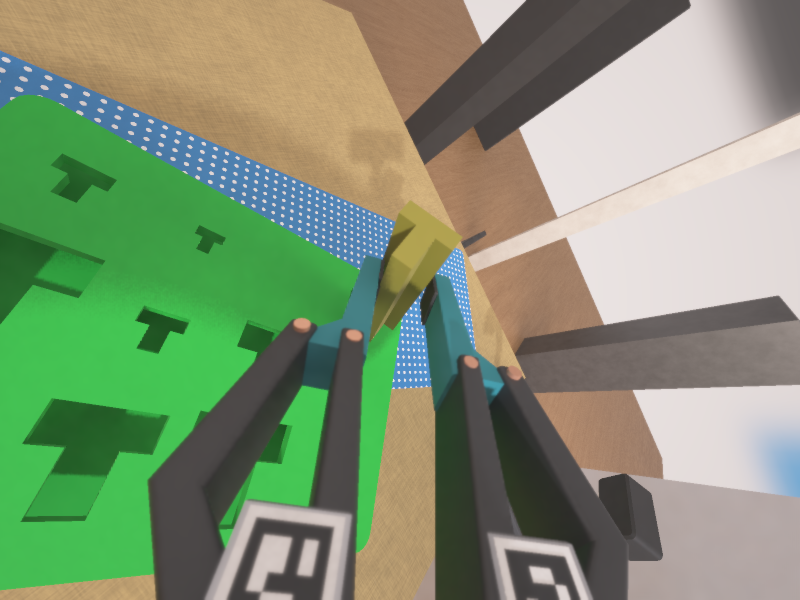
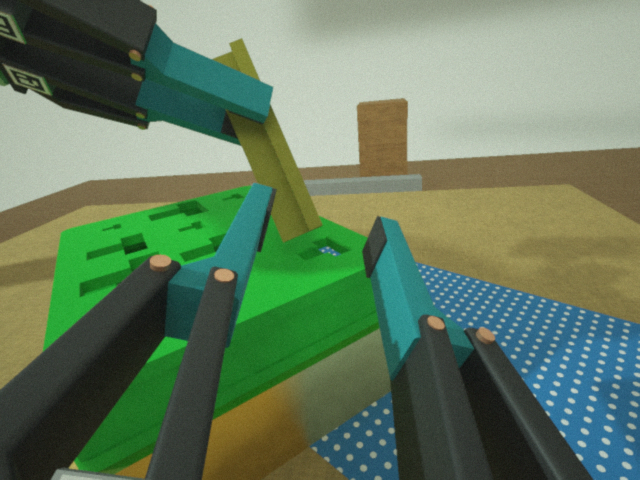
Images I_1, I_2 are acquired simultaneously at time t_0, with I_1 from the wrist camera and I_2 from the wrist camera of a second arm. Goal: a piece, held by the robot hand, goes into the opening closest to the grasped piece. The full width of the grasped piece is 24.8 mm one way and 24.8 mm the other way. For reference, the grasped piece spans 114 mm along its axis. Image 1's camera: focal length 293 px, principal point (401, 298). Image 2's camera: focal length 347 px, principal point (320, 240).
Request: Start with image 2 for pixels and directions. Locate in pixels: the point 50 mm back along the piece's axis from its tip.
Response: (269, 157)
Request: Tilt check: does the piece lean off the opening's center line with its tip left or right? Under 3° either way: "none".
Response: right
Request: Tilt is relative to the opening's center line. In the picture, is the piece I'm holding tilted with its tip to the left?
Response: No
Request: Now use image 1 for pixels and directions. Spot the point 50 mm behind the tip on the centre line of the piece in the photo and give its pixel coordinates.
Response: (388, 300)
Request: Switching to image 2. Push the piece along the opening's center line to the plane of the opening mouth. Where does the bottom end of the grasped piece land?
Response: (305, 256)
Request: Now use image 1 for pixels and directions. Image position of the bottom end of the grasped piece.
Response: (375, 325)
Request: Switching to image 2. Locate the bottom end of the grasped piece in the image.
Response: (302, 234)
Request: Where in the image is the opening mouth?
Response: (319, 249)
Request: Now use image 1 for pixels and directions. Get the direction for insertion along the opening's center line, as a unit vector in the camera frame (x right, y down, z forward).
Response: [-0.67, 0.26, 0.70]
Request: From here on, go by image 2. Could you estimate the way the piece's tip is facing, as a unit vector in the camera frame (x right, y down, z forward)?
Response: [0.40, 0.92, 0.01]
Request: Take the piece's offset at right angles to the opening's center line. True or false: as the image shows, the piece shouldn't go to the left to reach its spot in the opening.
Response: True
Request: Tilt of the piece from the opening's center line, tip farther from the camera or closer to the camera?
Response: closer
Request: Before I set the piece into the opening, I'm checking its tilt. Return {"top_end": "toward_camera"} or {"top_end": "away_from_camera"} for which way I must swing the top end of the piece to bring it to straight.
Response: {"top_end": "toward_camera"}
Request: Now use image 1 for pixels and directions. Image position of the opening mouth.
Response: (363, 312)
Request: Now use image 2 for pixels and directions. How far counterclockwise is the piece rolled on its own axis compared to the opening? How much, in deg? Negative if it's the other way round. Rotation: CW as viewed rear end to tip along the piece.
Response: -24
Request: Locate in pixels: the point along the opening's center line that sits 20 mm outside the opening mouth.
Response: (316, 220)
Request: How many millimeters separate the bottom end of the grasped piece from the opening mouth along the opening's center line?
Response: 15 mm
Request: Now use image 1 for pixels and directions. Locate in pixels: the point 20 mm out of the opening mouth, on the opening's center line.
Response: (379, 306)
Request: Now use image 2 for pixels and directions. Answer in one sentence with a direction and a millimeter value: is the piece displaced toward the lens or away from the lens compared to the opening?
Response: It is displaced 9 mm toward the lens.
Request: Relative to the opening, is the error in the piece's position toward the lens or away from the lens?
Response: Toward the lens
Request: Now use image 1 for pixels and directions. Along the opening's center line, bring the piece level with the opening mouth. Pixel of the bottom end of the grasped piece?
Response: (363, 328)
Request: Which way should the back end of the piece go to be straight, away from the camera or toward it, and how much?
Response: Away from the camera, 26 degrees.
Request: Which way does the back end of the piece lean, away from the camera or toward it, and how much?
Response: Toward the camera, 26 degrees.
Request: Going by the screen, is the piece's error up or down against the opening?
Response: The error is down on the screen.
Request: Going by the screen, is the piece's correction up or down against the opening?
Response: The correction is up on the screen.
